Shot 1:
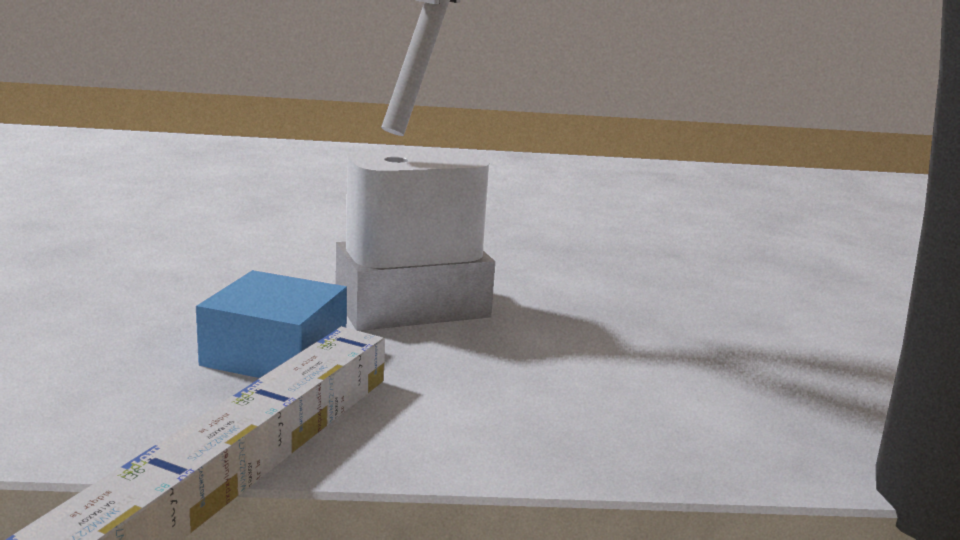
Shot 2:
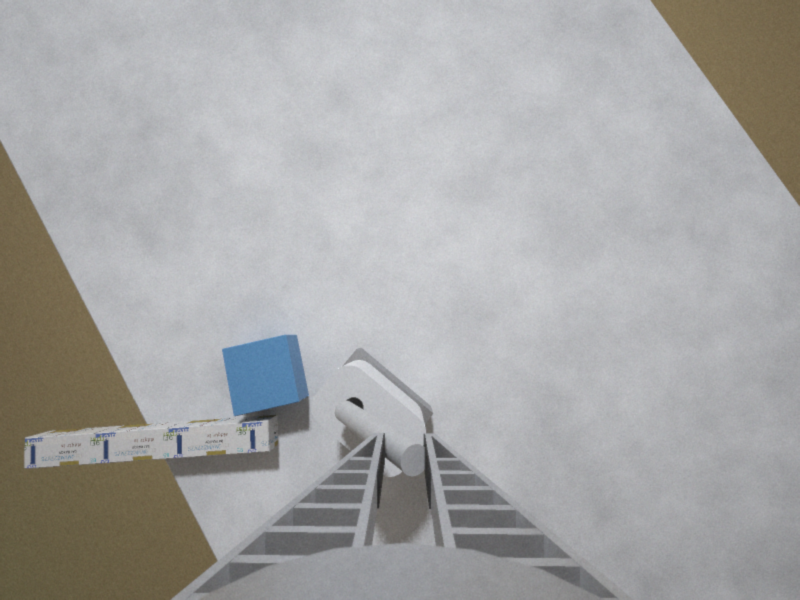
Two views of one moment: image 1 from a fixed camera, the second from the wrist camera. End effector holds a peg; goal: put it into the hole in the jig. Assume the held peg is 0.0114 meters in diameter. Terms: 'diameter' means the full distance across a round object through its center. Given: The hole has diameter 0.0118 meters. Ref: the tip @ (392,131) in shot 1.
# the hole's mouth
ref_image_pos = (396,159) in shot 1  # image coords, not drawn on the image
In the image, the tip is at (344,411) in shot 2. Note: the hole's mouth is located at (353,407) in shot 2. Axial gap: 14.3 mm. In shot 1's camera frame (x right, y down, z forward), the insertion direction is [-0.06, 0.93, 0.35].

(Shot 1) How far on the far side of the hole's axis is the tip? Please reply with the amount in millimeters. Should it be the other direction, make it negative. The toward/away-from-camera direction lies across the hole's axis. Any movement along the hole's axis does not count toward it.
-2

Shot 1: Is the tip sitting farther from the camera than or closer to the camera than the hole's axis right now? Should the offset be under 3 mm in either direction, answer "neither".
neither

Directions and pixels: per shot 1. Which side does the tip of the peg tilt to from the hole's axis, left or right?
left

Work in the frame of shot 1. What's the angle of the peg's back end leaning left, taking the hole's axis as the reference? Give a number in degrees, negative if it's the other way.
-17

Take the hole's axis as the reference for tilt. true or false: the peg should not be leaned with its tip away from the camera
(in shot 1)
false
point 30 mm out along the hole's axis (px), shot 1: (398,98)
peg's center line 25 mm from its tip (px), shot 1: (409,83)
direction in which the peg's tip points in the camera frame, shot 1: [-0.32, 0.95, -0.05]
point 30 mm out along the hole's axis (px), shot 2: (345,418)
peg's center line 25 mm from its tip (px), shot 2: (360,422)
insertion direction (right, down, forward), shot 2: [0.01, 0.09, 1.00]
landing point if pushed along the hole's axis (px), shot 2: (348,406)
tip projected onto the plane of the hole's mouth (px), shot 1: (391,160)
